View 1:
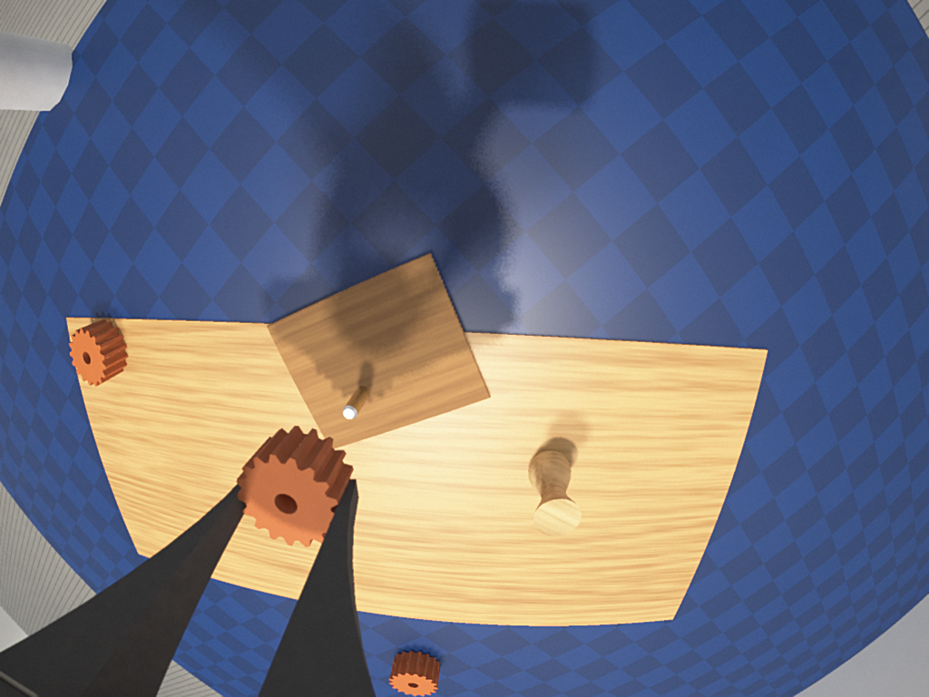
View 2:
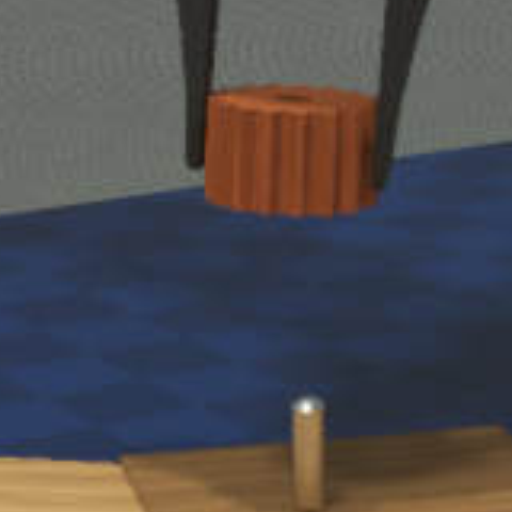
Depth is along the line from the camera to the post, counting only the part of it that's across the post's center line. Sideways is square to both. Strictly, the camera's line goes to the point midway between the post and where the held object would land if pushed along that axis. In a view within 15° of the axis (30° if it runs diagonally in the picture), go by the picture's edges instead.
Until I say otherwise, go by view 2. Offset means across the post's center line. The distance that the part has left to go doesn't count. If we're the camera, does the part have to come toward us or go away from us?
away from us

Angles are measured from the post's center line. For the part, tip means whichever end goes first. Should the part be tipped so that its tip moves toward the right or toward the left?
Its tip should move toward the right.

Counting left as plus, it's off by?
3.1 mm
